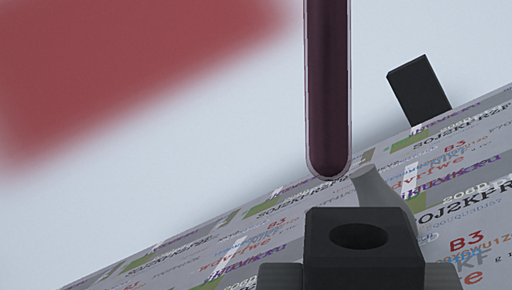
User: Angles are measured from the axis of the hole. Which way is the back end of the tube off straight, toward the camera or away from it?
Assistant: Away from the camera, by 8°.

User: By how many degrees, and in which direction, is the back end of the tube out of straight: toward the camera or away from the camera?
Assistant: 8°, away from the camera

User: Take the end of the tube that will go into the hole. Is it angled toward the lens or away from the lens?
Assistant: Toward the lens

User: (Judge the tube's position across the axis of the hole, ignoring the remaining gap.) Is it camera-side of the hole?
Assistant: No.

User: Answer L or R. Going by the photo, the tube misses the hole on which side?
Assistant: L

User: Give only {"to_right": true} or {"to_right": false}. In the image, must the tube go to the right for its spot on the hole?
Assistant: {"to_right": true}

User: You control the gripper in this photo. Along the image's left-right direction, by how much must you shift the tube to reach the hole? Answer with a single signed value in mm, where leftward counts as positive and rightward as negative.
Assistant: -5.8 mm
